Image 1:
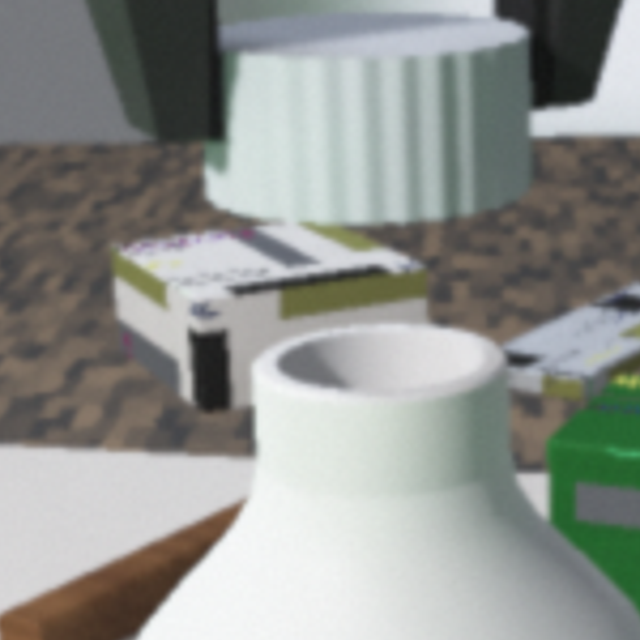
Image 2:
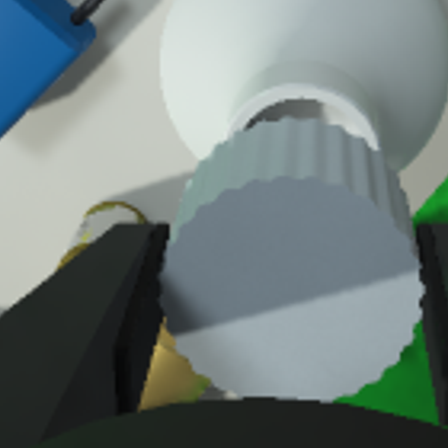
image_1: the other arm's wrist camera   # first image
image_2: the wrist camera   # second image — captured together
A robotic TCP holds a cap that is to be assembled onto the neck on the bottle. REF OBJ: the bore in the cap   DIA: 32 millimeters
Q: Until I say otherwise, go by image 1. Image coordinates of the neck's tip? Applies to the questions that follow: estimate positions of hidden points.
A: (380, 358)
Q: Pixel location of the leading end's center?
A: (370, 188)
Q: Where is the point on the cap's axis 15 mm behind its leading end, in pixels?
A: (364, 58)
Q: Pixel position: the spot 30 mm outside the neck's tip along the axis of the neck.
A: (370, 109)
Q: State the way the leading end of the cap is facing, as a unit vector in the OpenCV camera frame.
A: [0.01, 0.94, 0.34]
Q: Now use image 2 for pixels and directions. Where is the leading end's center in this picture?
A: (294, 223)
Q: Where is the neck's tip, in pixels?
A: (301, 160)
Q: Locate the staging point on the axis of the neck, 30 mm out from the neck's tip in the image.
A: (295, 258)
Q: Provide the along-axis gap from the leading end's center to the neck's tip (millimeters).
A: 20.8 mm
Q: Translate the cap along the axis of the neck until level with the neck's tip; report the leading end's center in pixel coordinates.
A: (298, 159)
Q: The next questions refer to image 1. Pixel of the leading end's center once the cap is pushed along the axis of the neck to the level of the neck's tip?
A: (377, 359)
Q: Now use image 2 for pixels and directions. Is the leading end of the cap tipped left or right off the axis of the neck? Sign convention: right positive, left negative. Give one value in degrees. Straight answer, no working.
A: 0
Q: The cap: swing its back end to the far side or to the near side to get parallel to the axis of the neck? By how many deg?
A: 0 degrees
